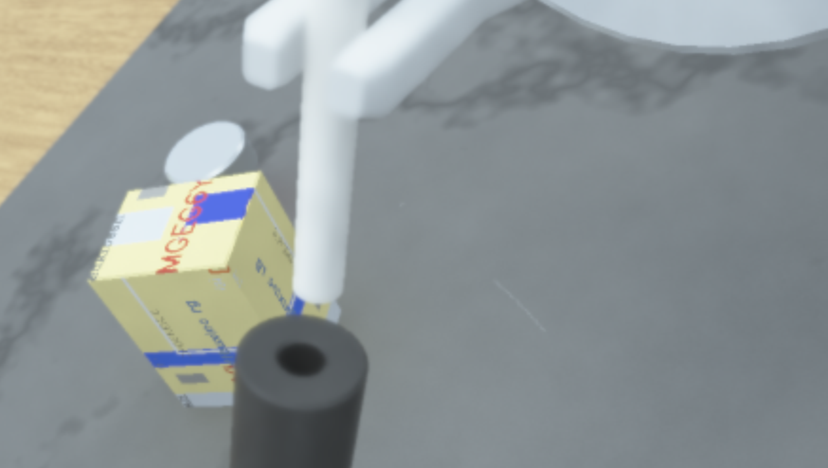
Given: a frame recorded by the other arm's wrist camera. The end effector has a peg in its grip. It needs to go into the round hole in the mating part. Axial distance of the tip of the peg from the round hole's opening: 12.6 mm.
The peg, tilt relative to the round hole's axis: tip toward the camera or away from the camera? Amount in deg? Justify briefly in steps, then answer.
If it were straight, the peg would be seen about 48° from end-on
It's seen about 49° from end-on
Its rear end leans 49 - 48 = 1° away from the camera, so its tip points toward the camera
Answer: 1 deg toward

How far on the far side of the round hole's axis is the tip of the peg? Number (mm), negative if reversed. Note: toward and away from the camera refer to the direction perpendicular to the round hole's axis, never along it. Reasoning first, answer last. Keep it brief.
Tip at (318, 287), round hole at (302, 357)
Gap along the axis ≈ 12.6 mm
Pushed straight in, it lands at (306, 388)
Its miss has a component of 30.8 px toward the camera
Scale that way ≈ 7.73 px/mm
Offset = 30.8 / 7.73 = 4.0 mm
Answer: -4.0

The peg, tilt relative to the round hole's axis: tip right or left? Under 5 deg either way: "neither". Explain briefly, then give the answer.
Tip at (318, 287)
20 mm back along its center line: (332, 78)
If it were straight, that would be at (342, 81)
The difference has a component of 10.2 px left
At about 13.9 px/mm, that's 10.2 / 13.9 = 0.7 mm
Its rear end leans asin(0.7 / 20) = 2° that way, so its tip points right
Answer: neither
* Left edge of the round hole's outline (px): (278, 354)
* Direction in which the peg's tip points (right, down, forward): [0.01, 0.73, 0.68]
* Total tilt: 2 deg
